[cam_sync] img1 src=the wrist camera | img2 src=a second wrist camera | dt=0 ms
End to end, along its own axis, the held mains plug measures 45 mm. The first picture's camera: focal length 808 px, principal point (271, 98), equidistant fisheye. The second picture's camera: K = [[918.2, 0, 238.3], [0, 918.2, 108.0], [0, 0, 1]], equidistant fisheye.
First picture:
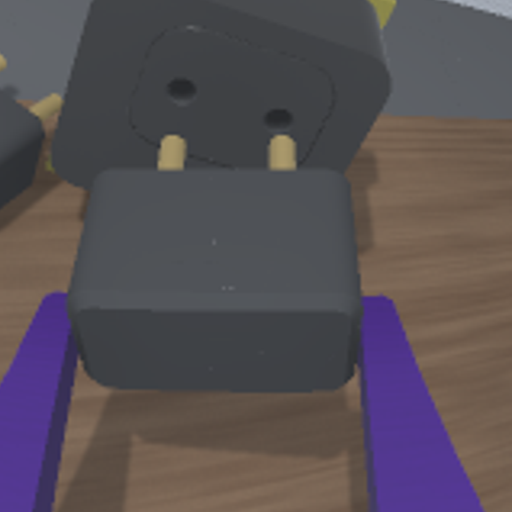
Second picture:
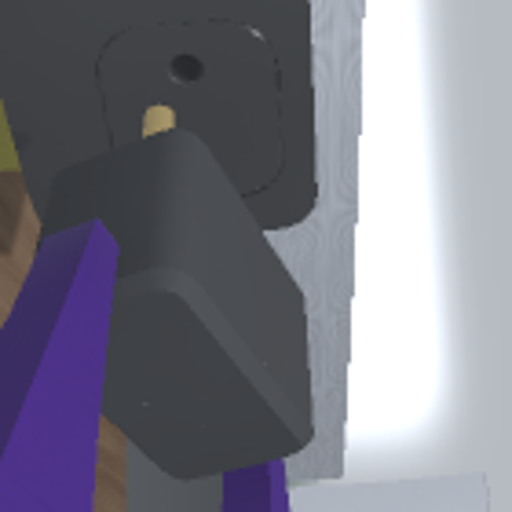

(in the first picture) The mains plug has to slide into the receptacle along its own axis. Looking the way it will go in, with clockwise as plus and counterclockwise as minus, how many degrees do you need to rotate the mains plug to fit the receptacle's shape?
+21°
